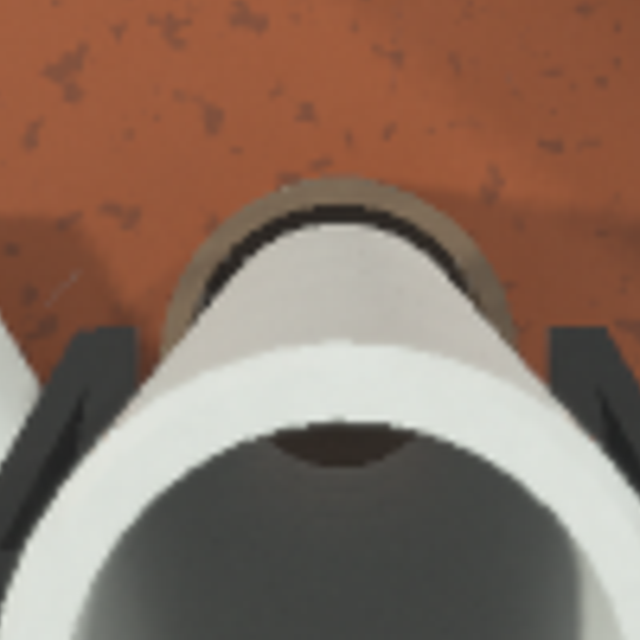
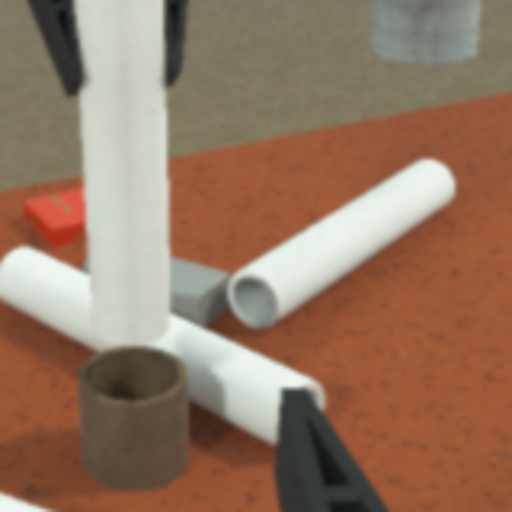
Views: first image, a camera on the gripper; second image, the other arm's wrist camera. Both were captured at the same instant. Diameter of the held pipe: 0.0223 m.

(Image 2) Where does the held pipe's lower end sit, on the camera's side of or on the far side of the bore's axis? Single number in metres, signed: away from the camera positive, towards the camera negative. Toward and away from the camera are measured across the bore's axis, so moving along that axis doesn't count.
-0.001
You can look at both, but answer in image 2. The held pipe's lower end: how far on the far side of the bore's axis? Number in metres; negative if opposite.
-0.001
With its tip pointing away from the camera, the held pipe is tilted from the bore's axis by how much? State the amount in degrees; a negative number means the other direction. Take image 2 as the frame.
0.0
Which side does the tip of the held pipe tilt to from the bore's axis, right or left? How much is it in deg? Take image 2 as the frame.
0.1 deg right
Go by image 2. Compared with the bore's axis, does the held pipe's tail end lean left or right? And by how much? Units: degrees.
0.1 deg left
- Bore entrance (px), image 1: (338, 359)
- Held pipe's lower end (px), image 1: (339, 359)
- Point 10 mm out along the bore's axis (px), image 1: (338, 368)
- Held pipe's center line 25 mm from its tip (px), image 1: (340, 386)
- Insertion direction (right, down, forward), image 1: [0.01, 0.13, 0.99]
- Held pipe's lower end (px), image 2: (131, 325)
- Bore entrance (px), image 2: (132, 374)
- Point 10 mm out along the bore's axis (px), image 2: (131, 344)
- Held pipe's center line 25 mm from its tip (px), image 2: (128, 245)
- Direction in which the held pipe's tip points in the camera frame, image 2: [0.04, 0.93, 0.37]
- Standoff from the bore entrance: 0.017 m
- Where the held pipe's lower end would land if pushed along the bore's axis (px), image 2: (133, 376)
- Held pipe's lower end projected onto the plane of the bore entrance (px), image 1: (340, 344)
